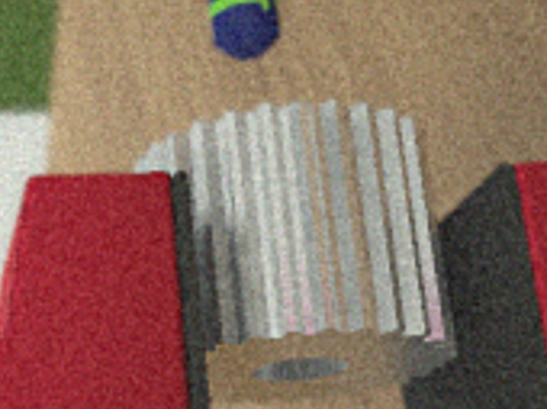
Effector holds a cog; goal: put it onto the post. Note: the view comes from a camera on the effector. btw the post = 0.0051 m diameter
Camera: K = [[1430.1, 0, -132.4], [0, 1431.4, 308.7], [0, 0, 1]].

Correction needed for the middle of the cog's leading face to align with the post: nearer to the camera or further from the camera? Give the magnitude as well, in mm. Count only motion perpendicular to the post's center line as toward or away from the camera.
nearer, 1.4 mm
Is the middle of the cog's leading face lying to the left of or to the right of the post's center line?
right
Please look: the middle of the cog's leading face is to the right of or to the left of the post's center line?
right
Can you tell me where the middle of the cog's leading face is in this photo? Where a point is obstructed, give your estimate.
[274, 160]
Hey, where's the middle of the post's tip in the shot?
[248, 51]
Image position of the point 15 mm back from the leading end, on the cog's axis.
[297, 355]
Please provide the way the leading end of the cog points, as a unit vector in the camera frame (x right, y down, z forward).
[-0.02, -0.95, 0.30]
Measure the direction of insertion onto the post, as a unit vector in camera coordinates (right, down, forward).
[-0.02, -0.95, 0.30]
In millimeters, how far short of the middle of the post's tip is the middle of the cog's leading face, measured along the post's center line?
8.4 mm
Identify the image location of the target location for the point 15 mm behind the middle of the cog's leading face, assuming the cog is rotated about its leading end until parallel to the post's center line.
[297, 355]
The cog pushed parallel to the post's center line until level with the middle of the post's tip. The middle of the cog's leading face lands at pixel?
[263, 58]
